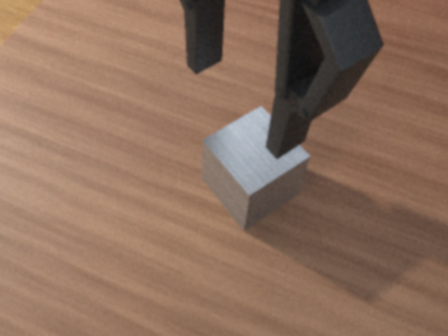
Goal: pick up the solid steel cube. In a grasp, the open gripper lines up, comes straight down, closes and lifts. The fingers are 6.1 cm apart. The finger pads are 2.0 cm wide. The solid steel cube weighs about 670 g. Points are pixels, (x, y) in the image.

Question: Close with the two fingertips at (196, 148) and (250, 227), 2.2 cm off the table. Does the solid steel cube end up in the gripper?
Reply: Yes.
